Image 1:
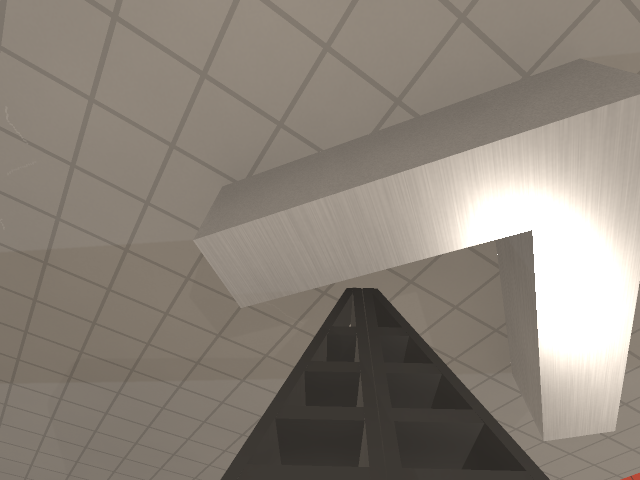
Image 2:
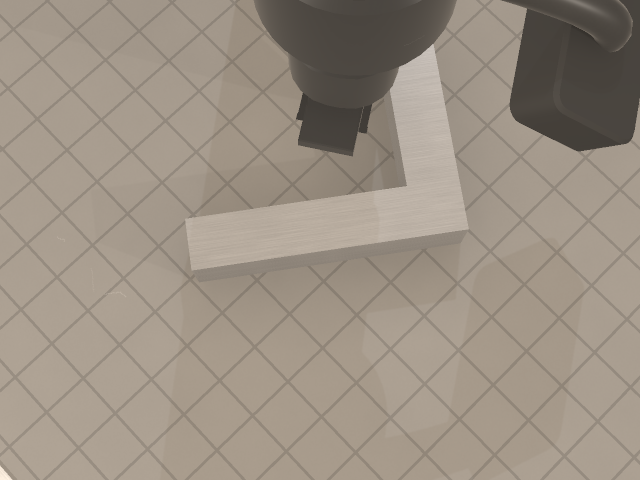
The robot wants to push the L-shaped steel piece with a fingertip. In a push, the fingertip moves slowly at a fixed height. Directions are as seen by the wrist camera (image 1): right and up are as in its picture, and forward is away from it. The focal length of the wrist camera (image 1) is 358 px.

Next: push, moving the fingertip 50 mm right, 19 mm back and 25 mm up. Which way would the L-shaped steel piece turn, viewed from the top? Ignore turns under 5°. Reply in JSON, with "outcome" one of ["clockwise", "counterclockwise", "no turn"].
{"outcome": "clockwise"}

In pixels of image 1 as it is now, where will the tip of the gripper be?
(585, 208)

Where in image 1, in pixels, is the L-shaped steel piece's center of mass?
(489, 262)

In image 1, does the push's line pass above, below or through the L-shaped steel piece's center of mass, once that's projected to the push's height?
Above it

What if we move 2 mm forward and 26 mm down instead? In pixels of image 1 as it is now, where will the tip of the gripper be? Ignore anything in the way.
(359, 391)

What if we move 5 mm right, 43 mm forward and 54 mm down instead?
(361, 417)
